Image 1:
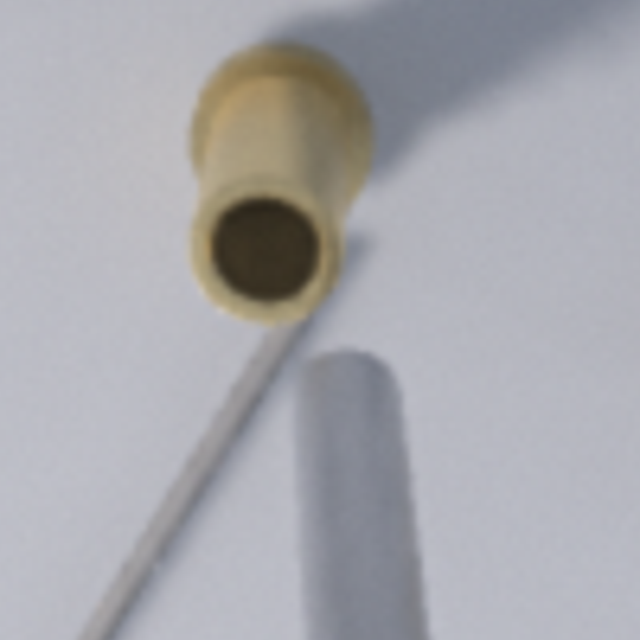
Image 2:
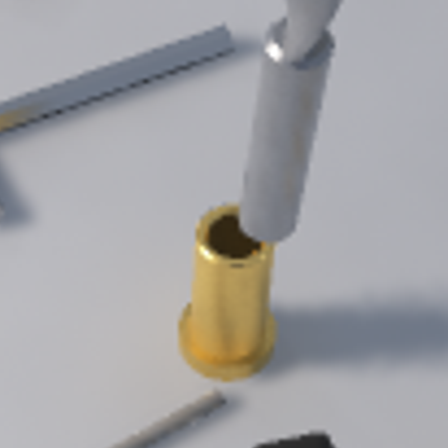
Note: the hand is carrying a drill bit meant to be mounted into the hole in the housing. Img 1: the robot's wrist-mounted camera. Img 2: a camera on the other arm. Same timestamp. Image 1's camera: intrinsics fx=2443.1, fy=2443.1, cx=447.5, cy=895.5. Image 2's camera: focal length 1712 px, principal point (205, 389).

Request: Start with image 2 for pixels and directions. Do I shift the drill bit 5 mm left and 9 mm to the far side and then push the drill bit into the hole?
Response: Not yet. Tilt the drill bit's tail end 2° left and 7° to the far side, pivoting on its leading end. Then make that move, and guide it straight in.
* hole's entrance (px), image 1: (265, 253)
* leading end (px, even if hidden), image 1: (345, 392)
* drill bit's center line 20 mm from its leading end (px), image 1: (357, 527)
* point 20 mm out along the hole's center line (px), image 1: (252, 351)
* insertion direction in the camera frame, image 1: [0.00, -0.61, 0.80]
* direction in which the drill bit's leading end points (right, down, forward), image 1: [-0.08, -0.69, 0.72]
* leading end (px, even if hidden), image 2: (267, 220)
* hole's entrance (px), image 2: (236, 233)
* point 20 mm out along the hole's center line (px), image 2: (243, 151)
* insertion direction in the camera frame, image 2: [-0.04, 0.58, 0.81]
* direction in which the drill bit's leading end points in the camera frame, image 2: [-0.07, 0.47, 0.88]
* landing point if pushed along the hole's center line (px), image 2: (261, 276)
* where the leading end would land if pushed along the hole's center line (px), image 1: (350, 324)
